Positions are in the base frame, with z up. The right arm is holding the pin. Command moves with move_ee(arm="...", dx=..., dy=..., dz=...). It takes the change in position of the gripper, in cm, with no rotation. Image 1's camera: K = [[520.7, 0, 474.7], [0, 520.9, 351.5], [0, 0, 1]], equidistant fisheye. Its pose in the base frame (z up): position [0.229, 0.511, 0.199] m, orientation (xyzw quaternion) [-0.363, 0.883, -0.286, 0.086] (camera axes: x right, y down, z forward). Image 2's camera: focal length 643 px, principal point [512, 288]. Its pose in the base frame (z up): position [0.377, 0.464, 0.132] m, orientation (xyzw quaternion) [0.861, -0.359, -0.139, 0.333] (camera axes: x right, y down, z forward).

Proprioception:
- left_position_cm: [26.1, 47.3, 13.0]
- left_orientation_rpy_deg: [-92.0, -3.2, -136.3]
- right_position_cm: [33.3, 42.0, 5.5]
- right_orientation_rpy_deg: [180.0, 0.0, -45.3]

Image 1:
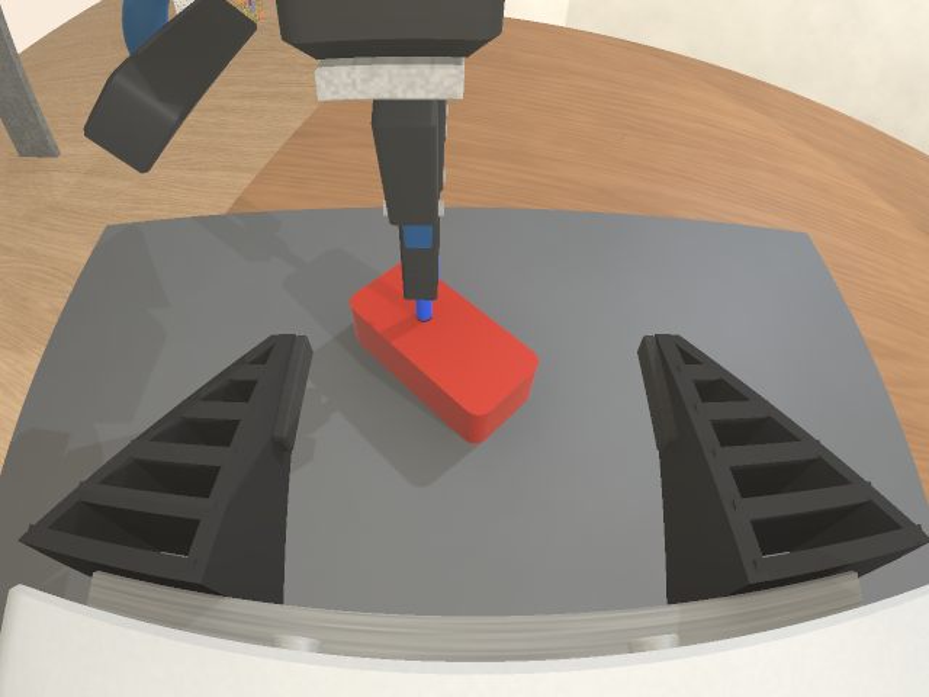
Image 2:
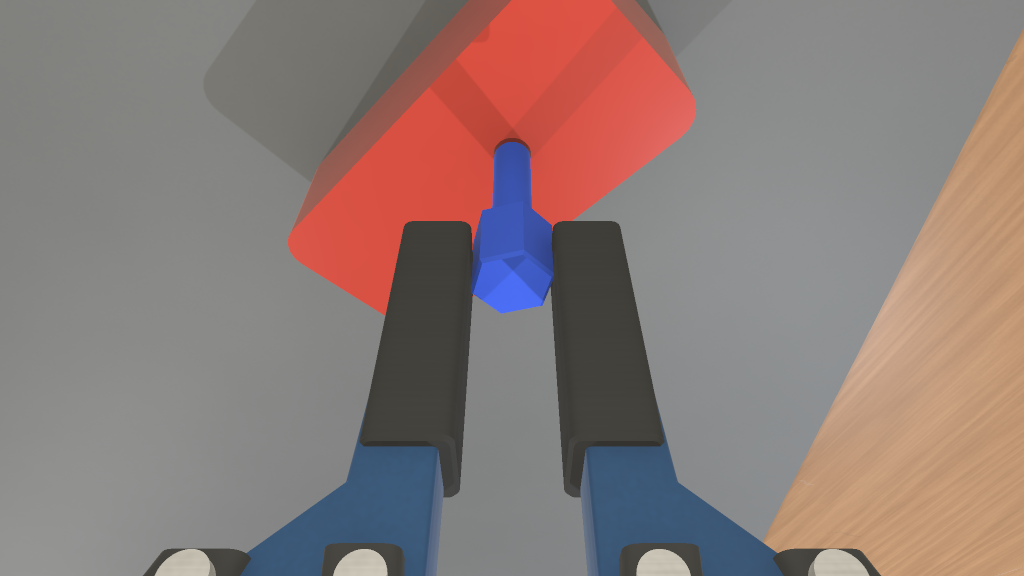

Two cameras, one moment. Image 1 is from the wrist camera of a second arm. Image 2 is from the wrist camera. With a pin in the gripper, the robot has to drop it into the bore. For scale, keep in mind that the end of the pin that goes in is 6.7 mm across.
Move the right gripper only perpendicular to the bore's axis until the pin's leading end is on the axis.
move_ee(arm="right", dx=0.0, dy=0.0, dz=0.0)
